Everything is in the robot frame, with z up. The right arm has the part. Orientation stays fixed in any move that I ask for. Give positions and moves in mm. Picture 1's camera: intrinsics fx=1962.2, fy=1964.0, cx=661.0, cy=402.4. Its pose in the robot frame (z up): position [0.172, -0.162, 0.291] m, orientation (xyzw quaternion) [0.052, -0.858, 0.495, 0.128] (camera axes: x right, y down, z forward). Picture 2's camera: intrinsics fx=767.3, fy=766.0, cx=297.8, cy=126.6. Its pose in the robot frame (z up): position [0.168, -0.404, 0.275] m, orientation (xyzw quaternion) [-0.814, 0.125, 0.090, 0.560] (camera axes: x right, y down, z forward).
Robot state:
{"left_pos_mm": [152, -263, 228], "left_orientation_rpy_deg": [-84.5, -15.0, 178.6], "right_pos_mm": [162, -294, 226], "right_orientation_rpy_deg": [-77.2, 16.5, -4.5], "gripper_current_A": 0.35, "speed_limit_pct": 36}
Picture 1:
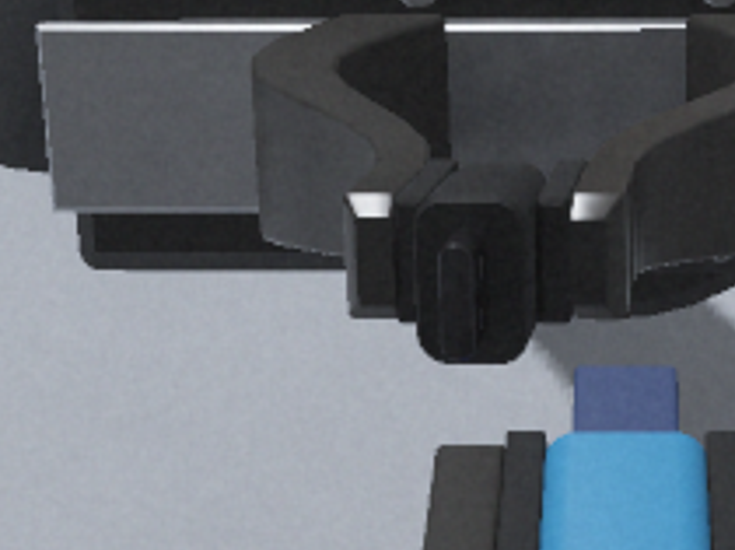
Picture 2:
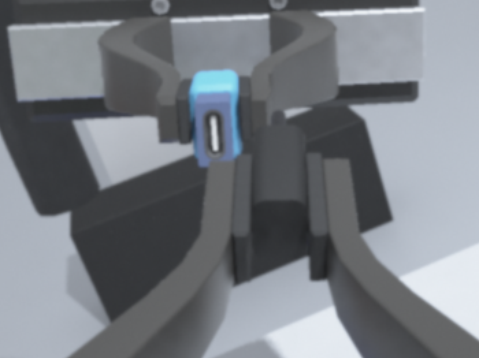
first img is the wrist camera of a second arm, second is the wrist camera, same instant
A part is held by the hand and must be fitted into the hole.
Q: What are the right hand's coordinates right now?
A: [162, -294, 226]
